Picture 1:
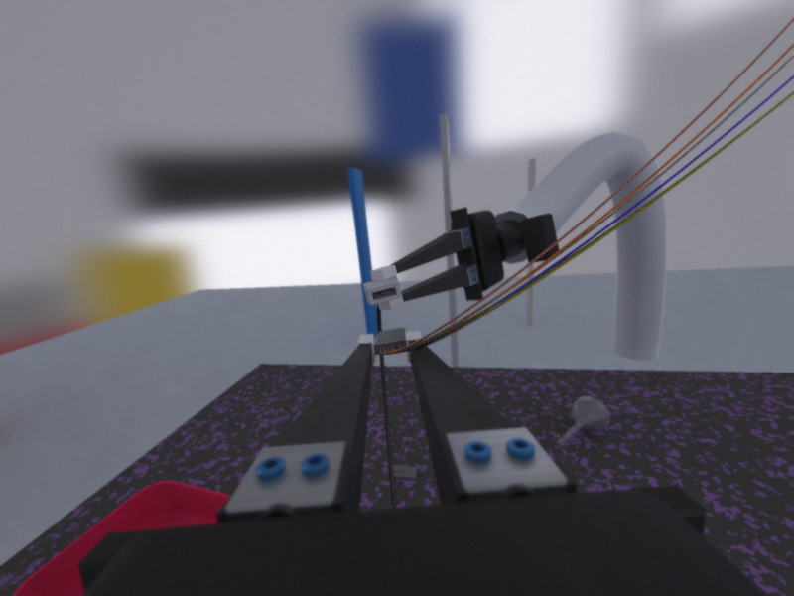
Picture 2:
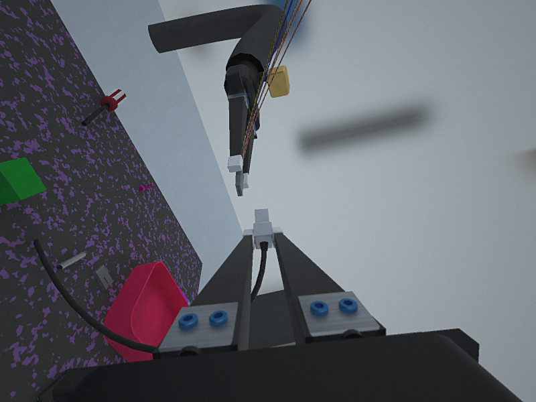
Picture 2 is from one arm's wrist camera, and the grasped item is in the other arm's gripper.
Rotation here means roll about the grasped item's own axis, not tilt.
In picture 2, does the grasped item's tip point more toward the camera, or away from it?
Toward
